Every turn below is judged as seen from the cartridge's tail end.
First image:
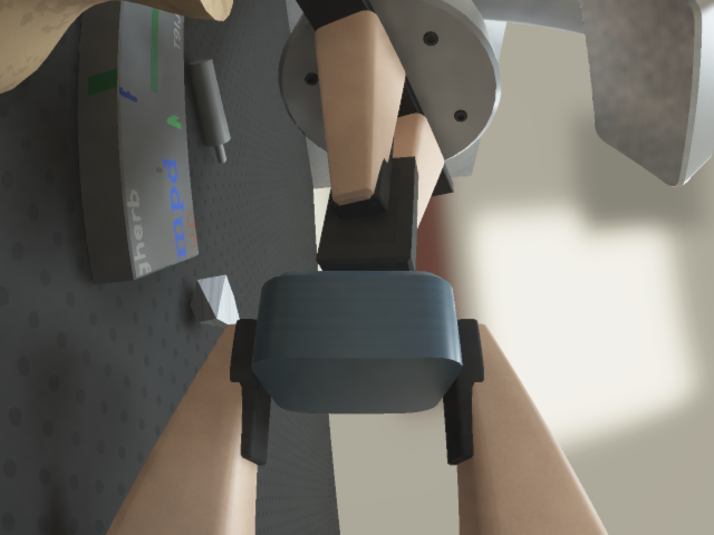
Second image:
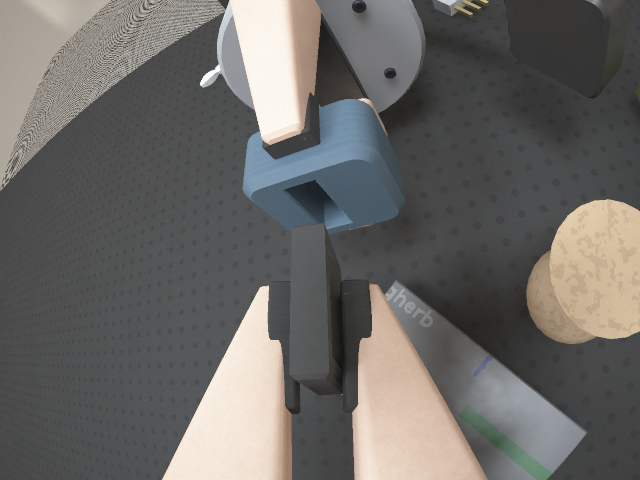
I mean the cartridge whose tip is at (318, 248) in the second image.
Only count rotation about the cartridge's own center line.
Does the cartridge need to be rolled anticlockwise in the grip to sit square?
No
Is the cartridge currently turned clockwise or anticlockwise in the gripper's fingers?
Anticlockwise
